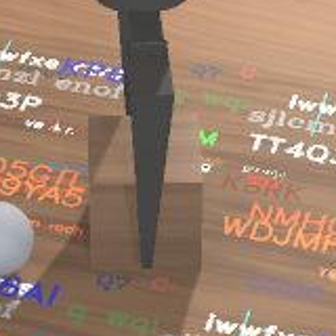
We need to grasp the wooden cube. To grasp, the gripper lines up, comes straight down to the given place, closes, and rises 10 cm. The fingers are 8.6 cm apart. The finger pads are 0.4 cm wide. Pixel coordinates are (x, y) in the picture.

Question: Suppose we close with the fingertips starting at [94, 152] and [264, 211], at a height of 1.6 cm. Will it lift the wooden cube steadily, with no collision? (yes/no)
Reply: no
